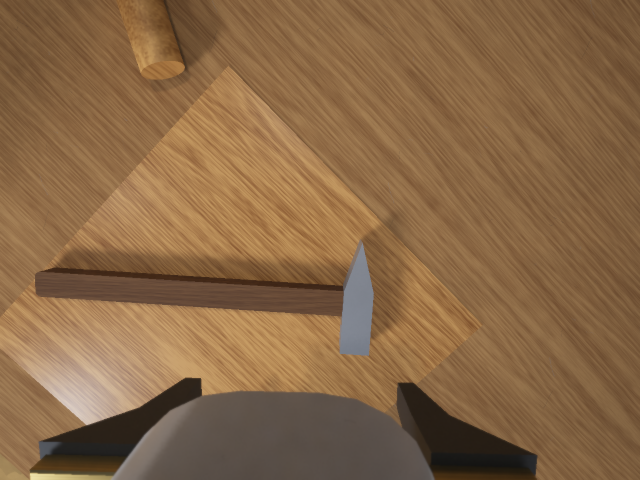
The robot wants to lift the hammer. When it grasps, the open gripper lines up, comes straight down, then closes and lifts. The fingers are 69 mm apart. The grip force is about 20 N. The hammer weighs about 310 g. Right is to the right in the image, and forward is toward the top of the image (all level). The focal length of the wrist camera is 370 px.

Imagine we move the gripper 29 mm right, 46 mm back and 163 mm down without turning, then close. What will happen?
It's held firmly, and lifts cleanly.

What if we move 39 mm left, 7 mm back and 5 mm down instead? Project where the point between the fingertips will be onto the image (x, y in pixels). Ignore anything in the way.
(195, 400)

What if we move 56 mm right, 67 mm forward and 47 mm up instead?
(556, 205)

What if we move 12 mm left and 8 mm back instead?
(265, 412)

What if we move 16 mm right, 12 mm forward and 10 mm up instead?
(346, 374)

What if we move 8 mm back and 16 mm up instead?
(294, 444)

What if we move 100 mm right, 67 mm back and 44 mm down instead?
(513, 476)

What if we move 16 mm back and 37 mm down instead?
(305, 380)

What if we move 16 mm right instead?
(345, 392)
